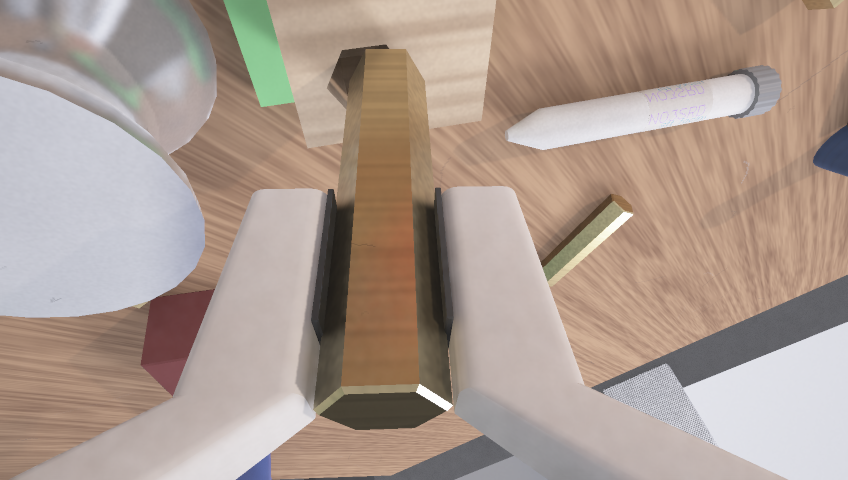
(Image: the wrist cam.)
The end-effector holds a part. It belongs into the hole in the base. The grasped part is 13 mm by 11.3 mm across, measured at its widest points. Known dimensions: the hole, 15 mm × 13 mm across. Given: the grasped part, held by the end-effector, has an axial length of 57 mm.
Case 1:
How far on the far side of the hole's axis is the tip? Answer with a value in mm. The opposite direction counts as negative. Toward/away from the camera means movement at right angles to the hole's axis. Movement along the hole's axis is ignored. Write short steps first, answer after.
Tip at (387, 79), hole at (368, 82)
Gap along the axis ≈ 2.7 mm
Pushed straight in, it lands at (384, 71)
Its miss has a component of 5.7 px nearer to the camera
Scale that way ≈ 5.15 px/mm
Offset = 5.7 / 5.15 = 1.1 mm
Answer: -1.1
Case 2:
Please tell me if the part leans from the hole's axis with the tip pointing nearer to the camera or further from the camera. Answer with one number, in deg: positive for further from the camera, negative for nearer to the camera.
3
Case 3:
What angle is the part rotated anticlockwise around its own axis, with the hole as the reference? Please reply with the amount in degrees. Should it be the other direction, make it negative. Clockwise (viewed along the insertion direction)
-2
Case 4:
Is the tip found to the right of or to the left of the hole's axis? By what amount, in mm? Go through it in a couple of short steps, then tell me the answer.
Tip at (387, 79), hole at (368, 82)
Gap along the axis ≈ 2.7 mm
Pushed straight in, it lands at (384, 71)
Its miss has a component of 18.8 px to the right
Scale that way ≈ 5.61 px/mm
Offset = 18.8 / 5.61 = 3.4 mm
Answer: Right, 3.4 mm
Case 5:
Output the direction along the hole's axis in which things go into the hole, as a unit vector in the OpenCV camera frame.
[-0.23, -0.78, 0.59]
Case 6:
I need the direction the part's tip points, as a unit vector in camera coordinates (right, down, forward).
[-0.04, -0.79, 0.62]
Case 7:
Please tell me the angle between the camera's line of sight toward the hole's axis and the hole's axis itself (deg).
32°
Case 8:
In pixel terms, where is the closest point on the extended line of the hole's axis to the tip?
(370, 90)
